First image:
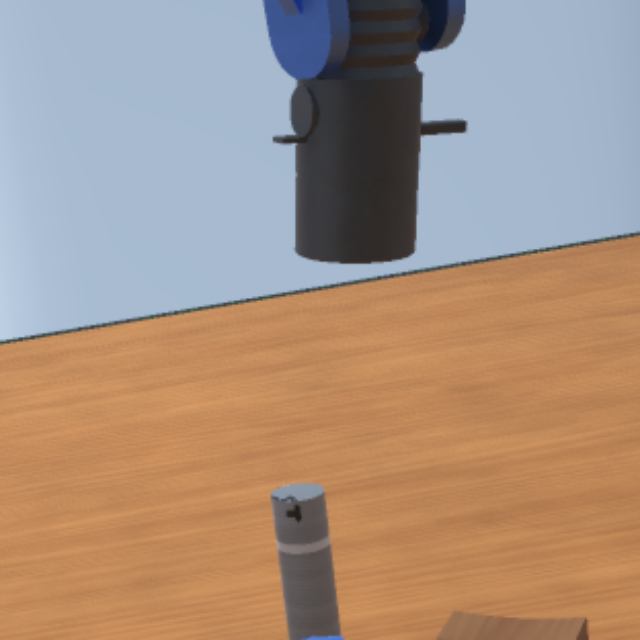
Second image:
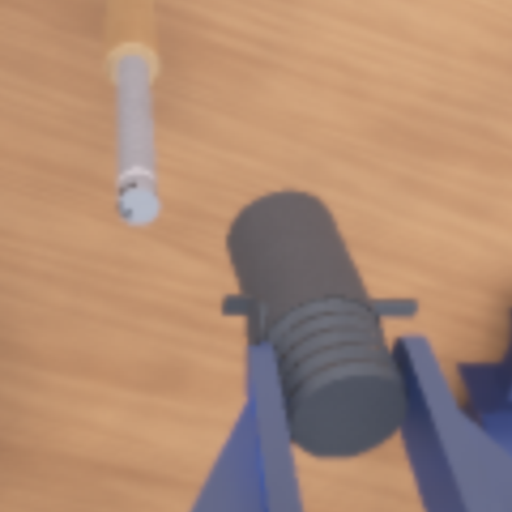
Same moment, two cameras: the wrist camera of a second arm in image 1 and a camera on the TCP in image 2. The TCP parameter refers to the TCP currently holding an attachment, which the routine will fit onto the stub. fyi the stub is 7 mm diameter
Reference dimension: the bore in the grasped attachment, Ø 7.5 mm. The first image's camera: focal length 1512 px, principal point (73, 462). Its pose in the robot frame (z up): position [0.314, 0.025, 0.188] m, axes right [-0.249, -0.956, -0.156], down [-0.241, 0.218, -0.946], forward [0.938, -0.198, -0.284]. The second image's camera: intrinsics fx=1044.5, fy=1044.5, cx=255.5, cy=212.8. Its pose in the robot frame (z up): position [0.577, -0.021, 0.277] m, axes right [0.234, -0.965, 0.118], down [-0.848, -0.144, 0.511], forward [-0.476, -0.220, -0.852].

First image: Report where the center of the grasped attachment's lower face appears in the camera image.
(354, 252)
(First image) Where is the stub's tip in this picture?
(297, 492)
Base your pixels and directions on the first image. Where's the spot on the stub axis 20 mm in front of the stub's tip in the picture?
(279, 343)
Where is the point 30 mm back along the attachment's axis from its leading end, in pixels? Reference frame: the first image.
(360, 23)
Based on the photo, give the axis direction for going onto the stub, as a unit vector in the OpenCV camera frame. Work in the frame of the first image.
[0.16, 0.95, 0.28]
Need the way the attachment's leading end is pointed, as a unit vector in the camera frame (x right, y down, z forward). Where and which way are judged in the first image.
[0.03, 0.94, 0.33]
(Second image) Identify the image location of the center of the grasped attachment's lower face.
(280, 235)
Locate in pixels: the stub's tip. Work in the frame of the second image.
(138, 207)
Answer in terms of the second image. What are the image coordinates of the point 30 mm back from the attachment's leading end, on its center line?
(335, 381)
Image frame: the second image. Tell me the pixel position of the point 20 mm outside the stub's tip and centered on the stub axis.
(141, 273)
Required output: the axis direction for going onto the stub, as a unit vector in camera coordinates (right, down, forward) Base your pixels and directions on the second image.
[-0.12, -0.51, 0.85]
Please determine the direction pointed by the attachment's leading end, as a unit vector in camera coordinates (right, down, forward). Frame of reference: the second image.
[-0.21, -0.58, 0.79]
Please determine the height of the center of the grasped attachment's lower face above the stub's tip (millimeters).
27 mm
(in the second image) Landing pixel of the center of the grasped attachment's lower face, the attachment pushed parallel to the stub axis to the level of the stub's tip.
(258, 150)
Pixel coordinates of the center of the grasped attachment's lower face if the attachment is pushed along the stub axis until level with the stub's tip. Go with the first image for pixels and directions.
(374, 438)
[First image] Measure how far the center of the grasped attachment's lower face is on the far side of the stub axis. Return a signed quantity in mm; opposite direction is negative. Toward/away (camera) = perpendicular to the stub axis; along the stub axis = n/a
20
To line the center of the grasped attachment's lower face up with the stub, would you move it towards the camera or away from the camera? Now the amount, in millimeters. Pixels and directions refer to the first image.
towards, 20 mm
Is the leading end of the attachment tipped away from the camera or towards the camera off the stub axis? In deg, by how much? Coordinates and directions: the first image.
away, 1.4°
